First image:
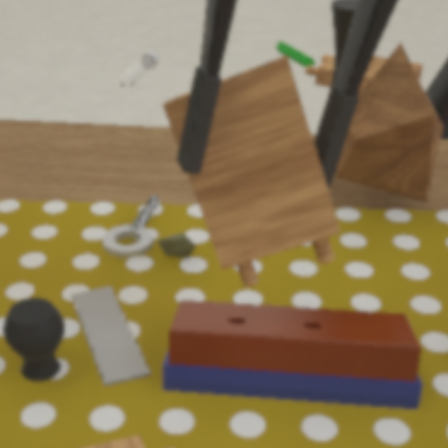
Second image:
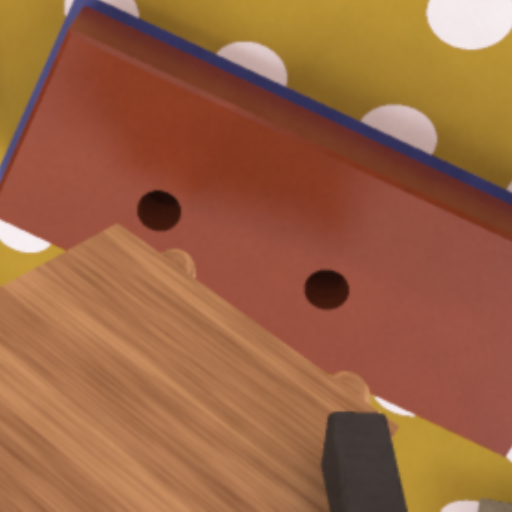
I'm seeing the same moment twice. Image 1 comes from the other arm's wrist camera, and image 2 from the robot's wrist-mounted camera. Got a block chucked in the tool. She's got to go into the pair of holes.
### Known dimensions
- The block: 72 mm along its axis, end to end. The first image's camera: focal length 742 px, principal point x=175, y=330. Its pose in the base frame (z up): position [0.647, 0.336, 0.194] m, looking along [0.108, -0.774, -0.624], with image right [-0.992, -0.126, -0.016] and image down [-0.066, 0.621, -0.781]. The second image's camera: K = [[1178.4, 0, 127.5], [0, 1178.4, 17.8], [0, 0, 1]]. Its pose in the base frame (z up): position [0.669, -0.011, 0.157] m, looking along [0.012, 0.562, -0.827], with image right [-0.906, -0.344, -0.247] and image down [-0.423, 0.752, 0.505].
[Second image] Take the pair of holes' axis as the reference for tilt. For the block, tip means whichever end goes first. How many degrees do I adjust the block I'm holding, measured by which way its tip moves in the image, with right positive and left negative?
-21°
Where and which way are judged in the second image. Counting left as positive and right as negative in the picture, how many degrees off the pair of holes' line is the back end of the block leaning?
21°
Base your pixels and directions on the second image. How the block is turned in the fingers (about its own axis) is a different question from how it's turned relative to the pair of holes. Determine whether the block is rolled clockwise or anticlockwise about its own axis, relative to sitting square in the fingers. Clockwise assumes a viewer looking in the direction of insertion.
Clockwise
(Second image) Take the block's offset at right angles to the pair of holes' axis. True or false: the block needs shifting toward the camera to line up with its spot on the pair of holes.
True
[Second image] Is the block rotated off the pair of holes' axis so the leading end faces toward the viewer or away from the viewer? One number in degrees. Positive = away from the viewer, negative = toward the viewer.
7
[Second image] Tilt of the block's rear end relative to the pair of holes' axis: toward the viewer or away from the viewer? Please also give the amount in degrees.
Toward, 7°
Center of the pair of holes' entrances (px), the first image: x=274, y=323
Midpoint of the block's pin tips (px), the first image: x=288, y=272
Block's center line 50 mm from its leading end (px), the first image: x=245, y=142
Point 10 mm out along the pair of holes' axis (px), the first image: x=276, y=298
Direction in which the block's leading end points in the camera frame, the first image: [0.35, 0.88, 0.33]
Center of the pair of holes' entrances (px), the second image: x=242, y=250
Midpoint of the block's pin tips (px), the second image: x=261, y=328
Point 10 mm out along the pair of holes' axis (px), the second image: x=239, y=281
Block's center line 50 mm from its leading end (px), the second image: x=77, y=495
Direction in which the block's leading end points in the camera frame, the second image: [0.47, -0.11, 0.88]
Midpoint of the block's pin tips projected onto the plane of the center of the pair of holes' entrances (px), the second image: x=265, y=260
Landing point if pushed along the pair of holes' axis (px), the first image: x=284, y=323
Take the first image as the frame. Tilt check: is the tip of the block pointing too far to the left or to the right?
right
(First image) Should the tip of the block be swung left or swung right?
It should be swung left.
